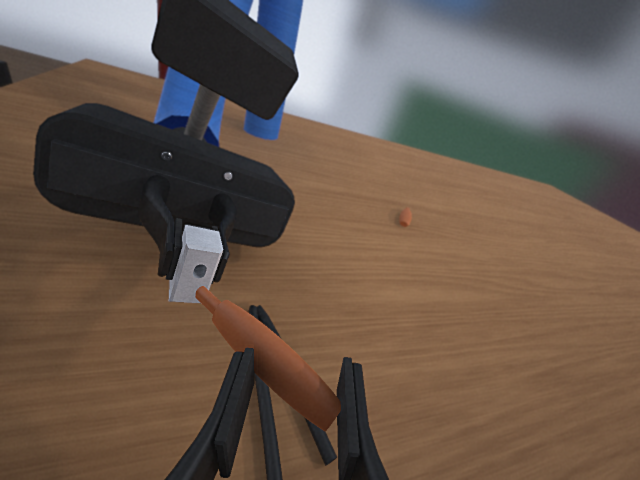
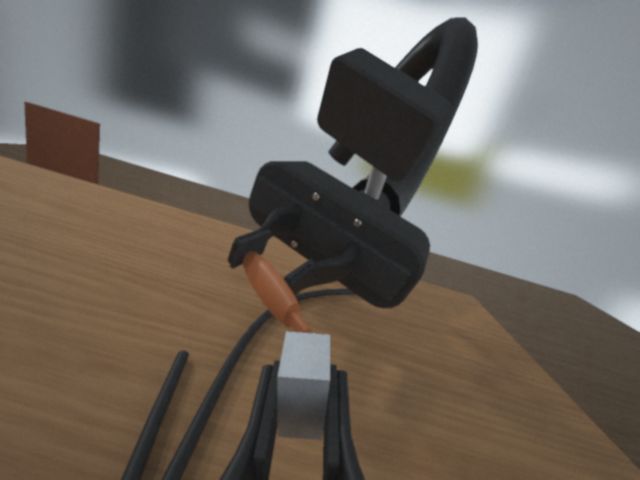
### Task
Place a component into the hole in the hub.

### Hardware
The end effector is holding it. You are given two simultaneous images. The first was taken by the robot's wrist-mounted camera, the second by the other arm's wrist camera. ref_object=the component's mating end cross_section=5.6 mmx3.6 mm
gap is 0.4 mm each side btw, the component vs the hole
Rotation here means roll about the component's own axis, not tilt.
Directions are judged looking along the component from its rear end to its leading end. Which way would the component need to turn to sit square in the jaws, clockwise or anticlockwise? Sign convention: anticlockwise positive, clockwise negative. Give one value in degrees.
+25
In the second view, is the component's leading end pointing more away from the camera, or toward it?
Toward
